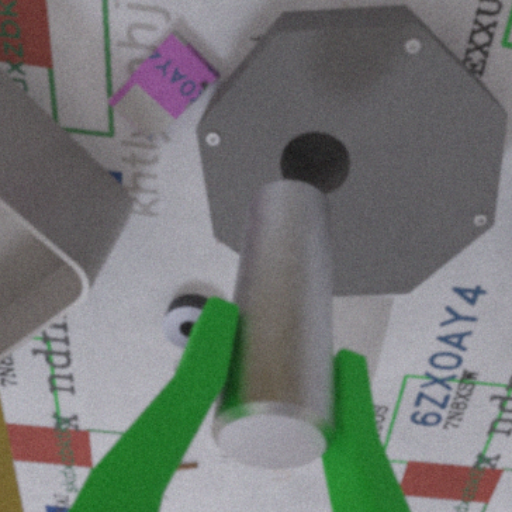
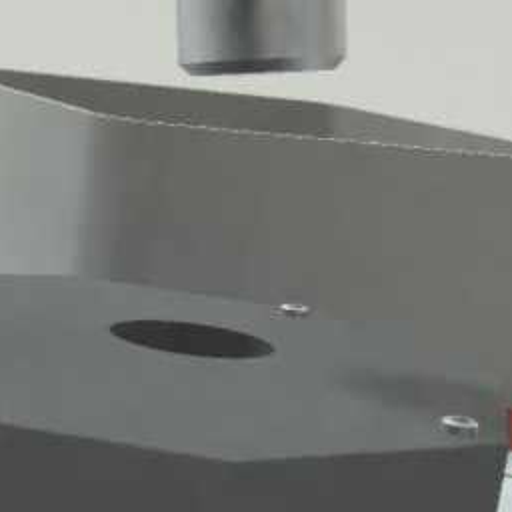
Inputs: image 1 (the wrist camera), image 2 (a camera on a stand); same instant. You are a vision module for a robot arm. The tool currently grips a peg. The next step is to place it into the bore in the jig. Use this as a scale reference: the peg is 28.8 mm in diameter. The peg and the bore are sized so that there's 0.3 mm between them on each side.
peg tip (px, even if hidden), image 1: (289, 210)
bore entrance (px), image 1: (315, 164)
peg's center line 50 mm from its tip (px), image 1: (281, 326)
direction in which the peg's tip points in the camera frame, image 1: [0.02, -0.65, 0.76]
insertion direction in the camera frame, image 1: [0.01, -0.51, 0.86]
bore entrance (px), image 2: (191, 338)
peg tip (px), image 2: (262, 72)
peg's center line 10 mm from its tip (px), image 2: (260, 12)
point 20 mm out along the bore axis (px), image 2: (206, 224)
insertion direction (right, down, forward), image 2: [-0.12, 0.95, 0.28]
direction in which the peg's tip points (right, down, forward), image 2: [0.05, 0.97, 0.23]
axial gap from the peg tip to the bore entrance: 46 mm
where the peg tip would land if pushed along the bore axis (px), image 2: (226, 335)
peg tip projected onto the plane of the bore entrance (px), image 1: (294, 154)
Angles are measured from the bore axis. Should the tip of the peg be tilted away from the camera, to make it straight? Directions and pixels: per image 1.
Yes
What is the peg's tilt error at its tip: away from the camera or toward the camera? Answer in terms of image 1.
The tip is off by 10° toward the camera.
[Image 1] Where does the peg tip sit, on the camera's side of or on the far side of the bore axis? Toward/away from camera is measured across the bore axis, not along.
camera's side
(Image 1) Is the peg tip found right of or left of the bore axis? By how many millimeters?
left, 9 mm
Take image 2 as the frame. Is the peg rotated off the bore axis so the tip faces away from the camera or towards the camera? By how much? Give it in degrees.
towards, 2°
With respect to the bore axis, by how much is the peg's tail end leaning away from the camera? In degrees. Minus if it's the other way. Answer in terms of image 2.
2
